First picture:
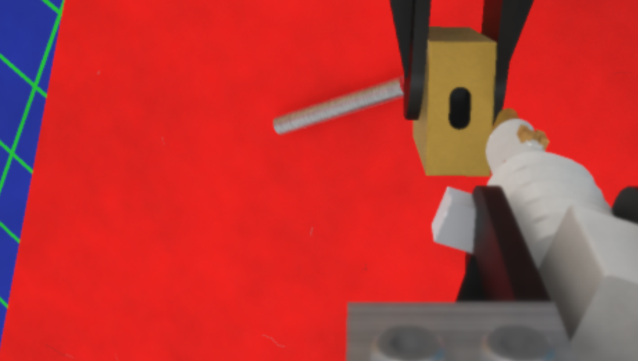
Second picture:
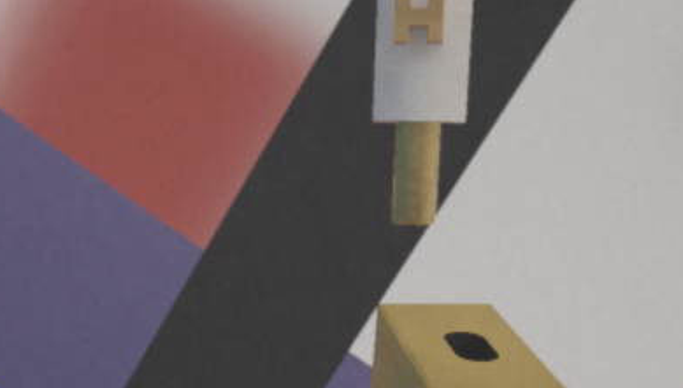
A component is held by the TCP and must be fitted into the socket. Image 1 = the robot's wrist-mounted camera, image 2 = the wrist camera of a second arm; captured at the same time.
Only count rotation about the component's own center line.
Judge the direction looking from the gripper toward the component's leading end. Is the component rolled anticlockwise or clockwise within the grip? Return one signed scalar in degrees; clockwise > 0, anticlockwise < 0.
+18
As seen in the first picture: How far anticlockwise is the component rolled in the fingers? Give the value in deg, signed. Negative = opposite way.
-18
